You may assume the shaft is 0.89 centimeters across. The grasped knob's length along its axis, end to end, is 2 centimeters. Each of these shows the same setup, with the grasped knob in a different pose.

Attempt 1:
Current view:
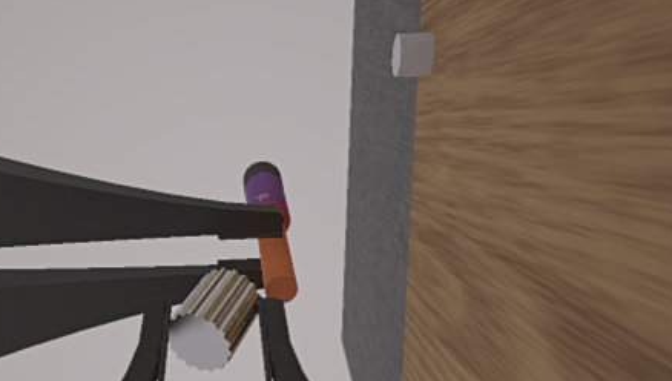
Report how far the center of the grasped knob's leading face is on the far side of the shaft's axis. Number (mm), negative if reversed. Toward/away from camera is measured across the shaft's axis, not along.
-3
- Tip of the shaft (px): (281, 290)

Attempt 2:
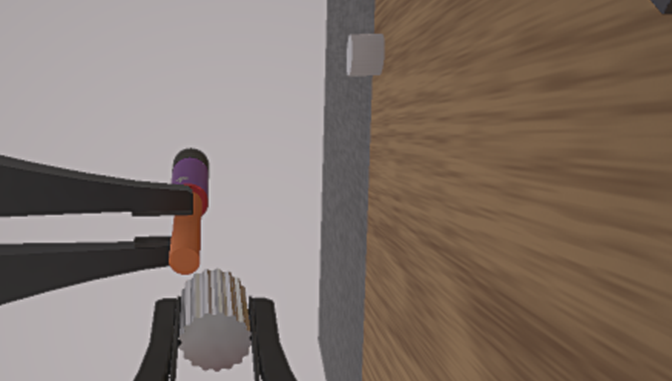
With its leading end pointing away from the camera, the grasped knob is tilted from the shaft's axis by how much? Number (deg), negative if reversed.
2
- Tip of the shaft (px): (184, 261)

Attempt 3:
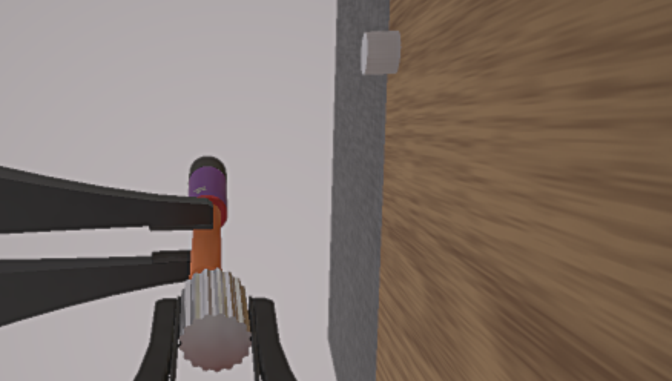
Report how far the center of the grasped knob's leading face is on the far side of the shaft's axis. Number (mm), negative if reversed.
-1
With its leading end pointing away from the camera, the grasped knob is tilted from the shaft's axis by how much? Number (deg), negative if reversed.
1
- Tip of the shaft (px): (205, 279)

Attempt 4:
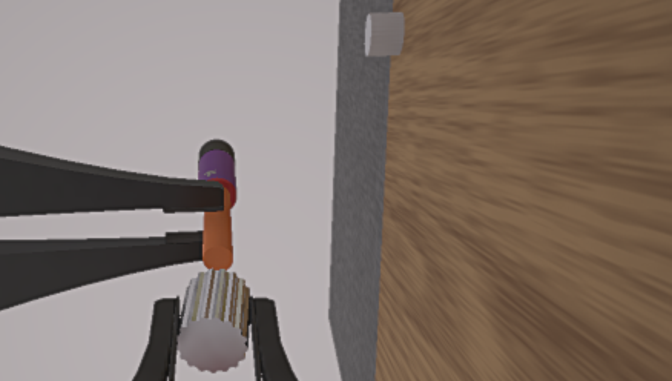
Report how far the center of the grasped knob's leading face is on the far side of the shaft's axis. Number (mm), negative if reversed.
-1
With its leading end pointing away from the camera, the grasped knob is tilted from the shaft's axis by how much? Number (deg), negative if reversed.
0
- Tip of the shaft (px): (218, 259)

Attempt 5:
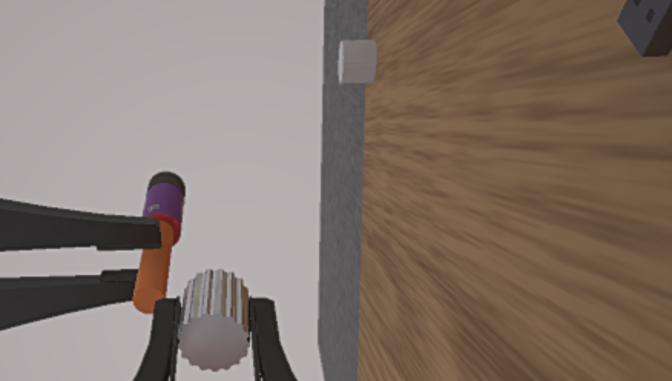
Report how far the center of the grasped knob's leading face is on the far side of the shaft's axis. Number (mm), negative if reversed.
-7
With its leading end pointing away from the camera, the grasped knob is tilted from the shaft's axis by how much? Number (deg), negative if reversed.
2
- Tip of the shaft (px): (149, 301)

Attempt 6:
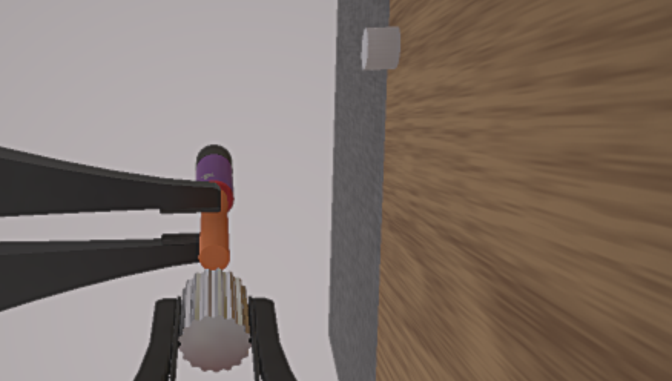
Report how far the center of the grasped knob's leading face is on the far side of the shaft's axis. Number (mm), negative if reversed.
0
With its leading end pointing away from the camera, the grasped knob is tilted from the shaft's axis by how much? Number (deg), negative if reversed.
0
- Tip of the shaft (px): (214, 258)
